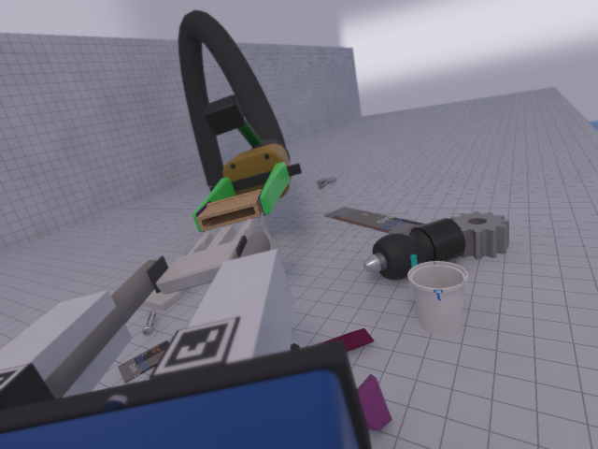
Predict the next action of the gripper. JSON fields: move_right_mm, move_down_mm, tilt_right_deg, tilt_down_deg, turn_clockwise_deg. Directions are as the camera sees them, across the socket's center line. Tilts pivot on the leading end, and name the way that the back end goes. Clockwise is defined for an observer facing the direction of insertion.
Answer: {"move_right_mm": -7.2, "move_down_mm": 1.6, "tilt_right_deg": 8, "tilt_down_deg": -8, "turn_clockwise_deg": 6}

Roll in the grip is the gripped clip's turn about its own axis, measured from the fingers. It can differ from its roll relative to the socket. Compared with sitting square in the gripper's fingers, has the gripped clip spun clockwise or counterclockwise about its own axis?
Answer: Counterclockwise

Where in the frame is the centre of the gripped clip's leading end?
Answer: x=229, y=229

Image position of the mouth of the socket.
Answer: x=228, y=217

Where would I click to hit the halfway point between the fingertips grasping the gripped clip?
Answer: x=206, y=256

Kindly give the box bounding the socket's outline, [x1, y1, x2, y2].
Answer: [200, 206, 255, 227]

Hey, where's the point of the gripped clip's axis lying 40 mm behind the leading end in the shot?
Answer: x=200, y=270

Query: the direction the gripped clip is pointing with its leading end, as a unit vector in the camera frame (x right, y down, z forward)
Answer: [0.17, -0.45, 0.88]

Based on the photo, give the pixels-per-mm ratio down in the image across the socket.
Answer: 1.5

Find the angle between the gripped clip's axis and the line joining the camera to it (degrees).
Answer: 35°

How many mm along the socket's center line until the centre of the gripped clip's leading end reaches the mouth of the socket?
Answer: 27.7 mm

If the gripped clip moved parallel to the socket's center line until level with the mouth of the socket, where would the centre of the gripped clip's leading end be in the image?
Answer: x=239, y=214
